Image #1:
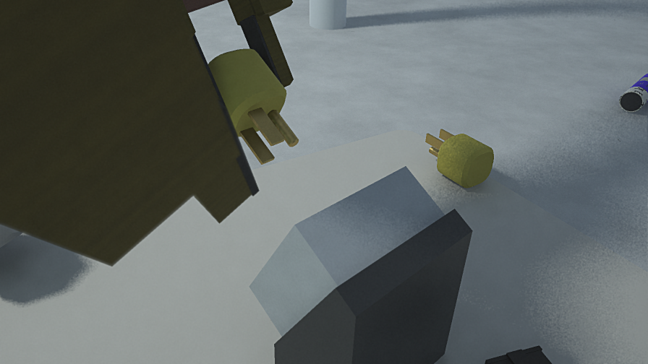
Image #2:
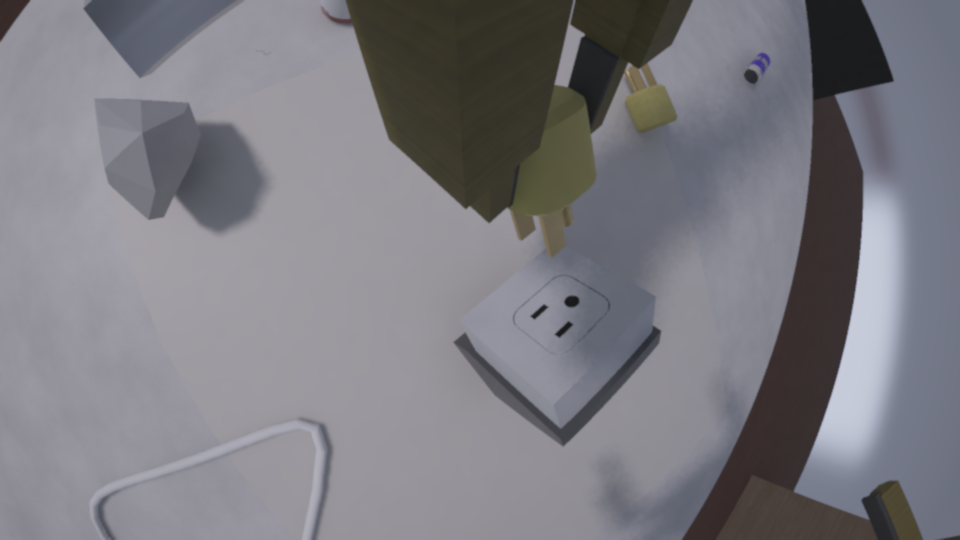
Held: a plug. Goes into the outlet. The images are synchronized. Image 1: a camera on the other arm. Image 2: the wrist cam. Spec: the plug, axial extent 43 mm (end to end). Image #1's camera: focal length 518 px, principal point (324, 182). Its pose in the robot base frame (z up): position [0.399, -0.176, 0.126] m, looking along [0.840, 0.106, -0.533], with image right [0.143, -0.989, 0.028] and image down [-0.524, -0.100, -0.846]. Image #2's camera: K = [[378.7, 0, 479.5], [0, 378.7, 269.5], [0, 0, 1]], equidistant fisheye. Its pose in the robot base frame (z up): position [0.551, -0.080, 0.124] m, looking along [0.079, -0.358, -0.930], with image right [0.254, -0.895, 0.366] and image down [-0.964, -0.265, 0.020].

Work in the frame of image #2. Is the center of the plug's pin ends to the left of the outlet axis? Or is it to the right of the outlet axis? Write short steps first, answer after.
Tip at (553, 233), outlet at (561, 311)
Gap along the axis ≈ 35.6 mm
Pushed straight in, it lands at (567, 305)
Its miss has a component of 7.4 px to the right
Scale that way ≈ 2.71 px/mm
Offset = 7.4 / 2.71 = 2.7 mm
Answer: right
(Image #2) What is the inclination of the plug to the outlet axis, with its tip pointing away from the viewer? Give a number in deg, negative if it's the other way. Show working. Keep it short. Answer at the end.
If it were straight, the plug would be seen about 49° from end-on
It's seen about 50° from end-on
Its tail end leans 50 - 49 = 1° away from the viewer, so its tip points toward the viewer
Answer: -1
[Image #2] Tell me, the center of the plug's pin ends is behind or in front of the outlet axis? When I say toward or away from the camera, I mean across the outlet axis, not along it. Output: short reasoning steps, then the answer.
Image #2: tip at (553, 233), outlet at (561, 311)
Image #1: tip at (283, 148), outlet at (329, 223)
Let g be the gap along the axis, d the offset away from image #2's camera, and s the offset to the right in image #2
s ≈ 2.7 mm
In image #2 it looks 23.3 mm out along the axis: 0.61 g + 0.79 d - 0.01 s = 23.3
In image #1 it looks 34.8 mm out along the axis: 0.99 g - 0.17 d + 0.01 s = 34.8
Solving: g = 35.5 mm, d = 2.1 mm
Answer: behind
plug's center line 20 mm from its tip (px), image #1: (255, 111)
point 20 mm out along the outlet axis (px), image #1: (299, 182)
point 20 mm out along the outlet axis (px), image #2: (553, 274)
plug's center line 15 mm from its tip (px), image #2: (544, 193)
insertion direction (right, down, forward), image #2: [0.28, 0.68, 0.68]
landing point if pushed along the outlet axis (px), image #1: (336, 220)
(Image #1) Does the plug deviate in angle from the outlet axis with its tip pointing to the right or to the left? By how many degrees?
0°
